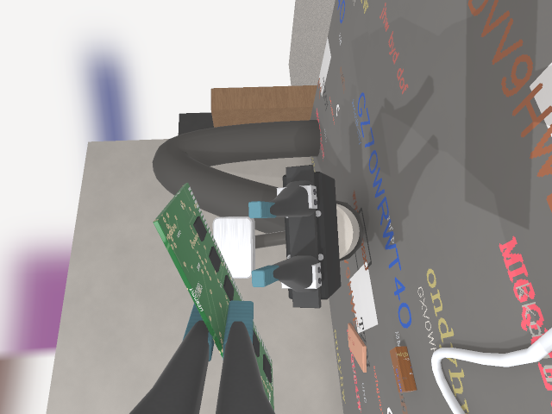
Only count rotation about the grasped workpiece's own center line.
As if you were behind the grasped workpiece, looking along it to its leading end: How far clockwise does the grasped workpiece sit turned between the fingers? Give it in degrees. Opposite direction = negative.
-25
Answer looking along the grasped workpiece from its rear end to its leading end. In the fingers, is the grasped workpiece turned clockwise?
No
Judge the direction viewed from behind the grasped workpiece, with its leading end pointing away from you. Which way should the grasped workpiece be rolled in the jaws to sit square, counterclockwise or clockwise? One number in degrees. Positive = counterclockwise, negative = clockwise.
-25
